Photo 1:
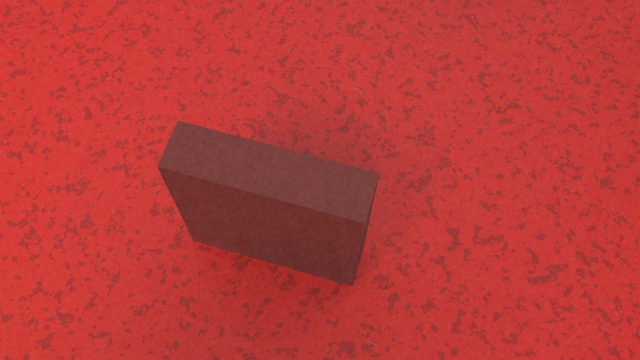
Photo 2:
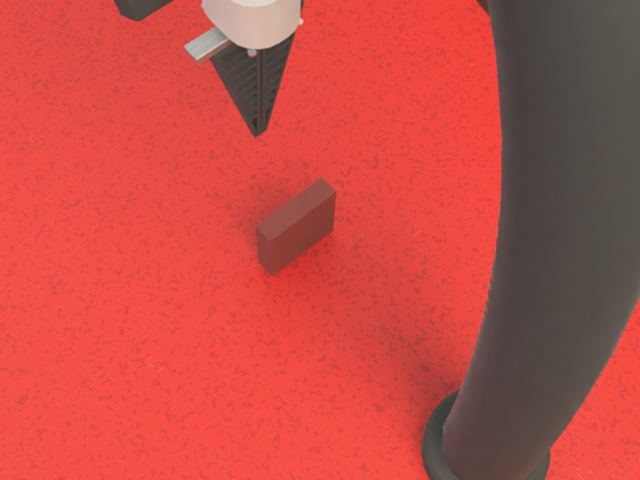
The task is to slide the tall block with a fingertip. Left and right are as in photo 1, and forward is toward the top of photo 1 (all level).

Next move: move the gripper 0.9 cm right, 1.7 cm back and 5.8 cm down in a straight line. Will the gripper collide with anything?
No
